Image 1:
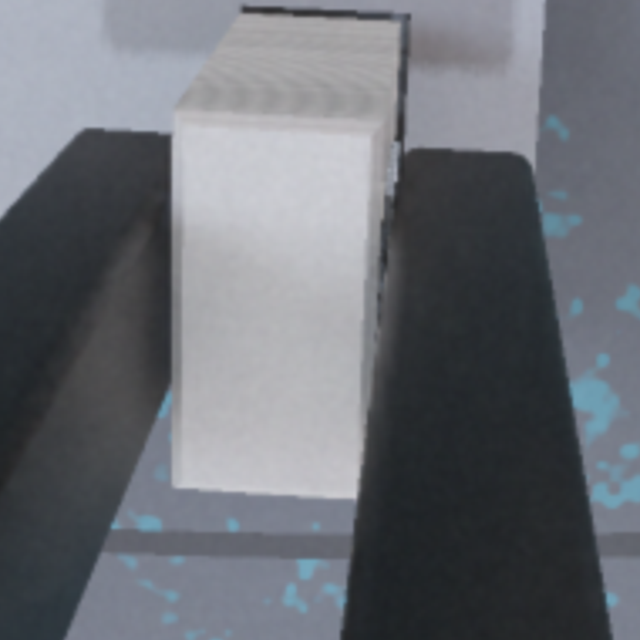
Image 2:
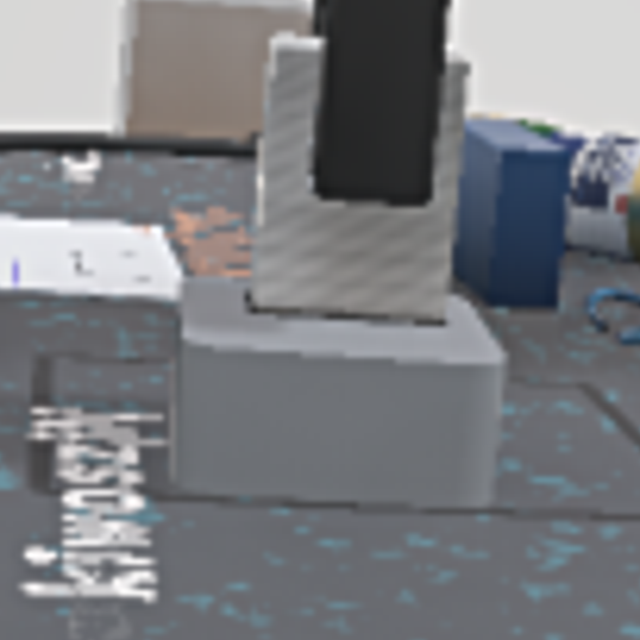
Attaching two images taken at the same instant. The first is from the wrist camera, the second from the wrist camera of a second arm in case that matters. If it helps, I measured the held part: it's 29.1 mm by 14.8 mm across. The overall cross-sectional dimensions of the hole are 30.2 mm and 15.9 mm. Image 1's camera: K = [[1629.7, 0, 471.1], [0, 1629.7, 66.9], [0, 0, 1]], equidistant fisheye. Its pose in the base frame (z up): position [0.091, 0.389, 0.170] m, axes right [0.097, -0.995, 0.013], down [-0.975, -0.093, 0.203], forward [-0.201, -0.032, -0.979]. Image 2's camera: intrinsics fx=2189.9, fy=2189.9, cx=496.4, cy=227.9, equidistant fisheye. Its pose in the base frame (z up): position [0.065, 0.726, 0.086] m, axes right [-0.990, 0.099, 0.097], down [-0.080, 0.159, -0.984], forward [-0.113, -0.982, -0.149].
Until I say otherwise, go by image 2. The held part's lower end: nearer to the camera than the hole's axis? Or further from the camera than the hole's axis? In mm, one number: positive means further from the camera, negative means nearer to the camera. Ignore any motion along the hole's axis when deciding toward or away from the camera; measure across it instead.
0
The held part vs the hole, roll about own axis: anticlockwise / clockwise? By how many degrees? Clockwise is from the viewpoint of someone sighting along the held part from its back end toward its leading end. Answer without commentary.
0°
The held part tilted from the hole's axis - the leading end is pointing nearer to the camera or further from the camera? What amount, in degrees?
0°
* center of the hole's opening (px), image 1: (320, 166)
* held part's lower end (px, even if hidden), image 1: (315, 167)
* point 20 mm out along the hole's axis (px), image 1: (301, 229)
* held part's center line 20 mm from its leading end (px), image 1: (297, 230)
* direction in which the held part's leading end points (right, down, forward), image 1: [-0.02, -0.20, 0.98]
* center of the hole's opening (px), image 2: (344, 309)
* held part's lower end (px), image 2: (345, 309)
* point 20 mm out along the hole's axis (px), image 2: (356, 180)
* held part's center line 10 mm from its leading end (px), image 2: (351, 244)
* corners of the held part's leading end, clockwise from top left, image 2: (255, 294), (428, 307), (438, 323), (258, 311)
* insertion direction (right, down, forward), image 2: [-0.10, 0.98, 0.15]
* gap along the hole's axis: 0 mm
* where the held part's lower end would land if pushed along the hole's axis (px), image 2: (345, 310)
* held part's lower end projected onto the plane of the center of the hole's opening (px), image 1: (315, 166)
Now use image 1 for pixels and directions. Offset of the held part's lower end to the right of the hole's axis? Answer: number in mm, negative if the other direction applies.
0
